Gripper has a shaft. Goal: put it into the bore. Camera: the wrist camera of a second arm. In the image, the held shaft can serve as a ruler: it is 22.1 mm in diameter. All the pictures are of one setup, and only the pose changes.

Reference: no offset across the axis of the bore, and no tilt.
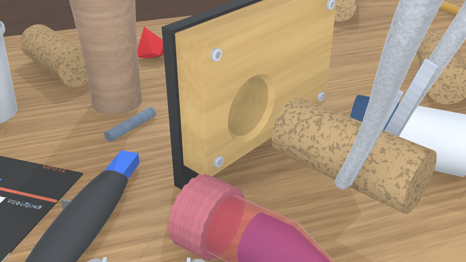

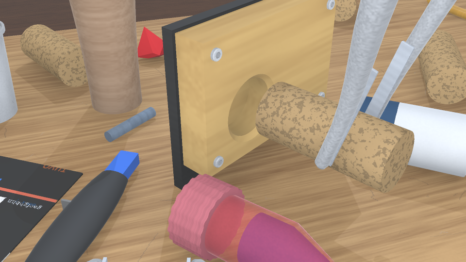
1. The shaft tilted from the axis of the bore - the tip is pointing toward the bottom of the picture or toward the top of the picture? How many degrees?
0 degrees
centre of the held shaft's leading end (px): (273, 109)
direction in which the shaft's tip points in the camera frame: [-0.74, -0.36, 0.57]

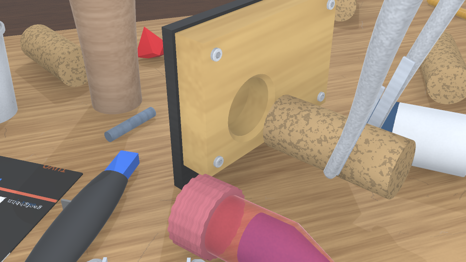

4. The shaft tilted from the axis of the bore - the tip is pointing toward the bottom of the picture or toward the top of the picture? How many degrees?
2 degrees down
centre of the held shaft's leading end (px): (279, 120)
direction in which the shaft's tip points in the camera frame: [-0.77, -0.34, 0.54]

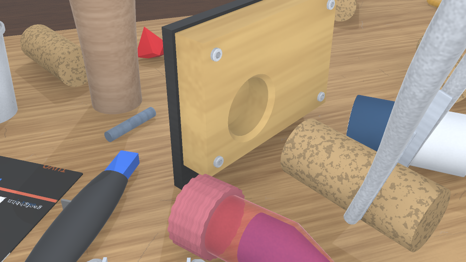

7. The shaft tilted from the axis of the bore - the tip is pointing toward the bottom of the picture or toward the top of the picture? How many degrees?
4 degrees up
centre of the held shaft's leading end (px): (300, 146)
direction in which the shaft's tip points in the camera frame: [-0.69, -0.42, 0.59]
